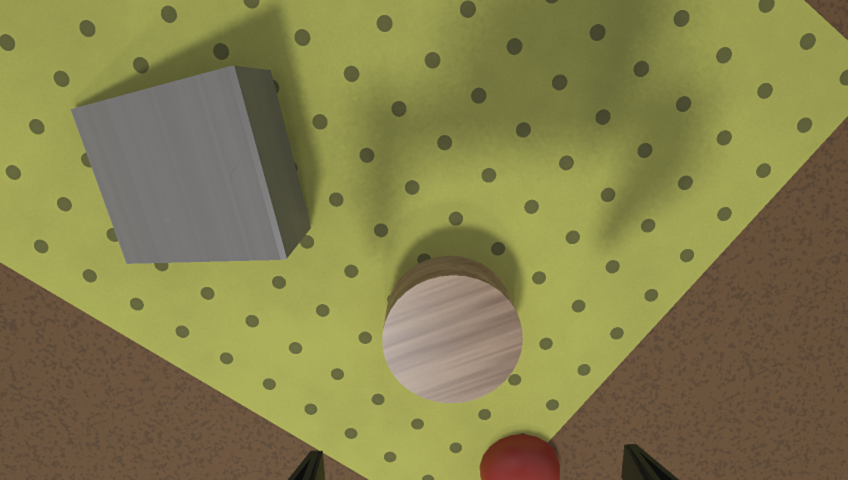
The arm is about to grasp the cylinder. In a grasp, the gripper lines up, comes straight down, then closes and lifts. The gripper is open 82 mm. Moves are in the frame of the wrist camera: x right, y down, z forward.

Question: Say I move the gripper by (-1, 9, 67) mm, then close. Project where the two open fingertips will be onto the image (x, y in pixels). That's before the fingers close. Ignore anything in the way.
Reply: (353, 418) and (557, 414)

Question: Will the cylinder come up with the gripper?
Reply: No

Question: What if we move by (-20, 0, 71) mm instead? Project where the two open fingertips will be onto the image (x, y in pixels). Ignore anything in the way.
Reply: (307, 392) and (507, 388)

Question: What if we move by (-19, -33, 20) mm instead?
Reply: (277, 335) and (539, 330)

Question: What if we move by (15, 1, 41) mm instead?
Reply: (389, 420) and (621, 415)

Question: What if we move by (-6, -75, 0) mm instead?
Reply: (301, 194) and (599, 188)

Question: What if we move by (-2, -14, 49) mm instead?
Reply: (342, 371) and (565, 366)

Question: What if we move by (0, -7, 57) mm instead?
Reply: (352, 383) and (566, 378)
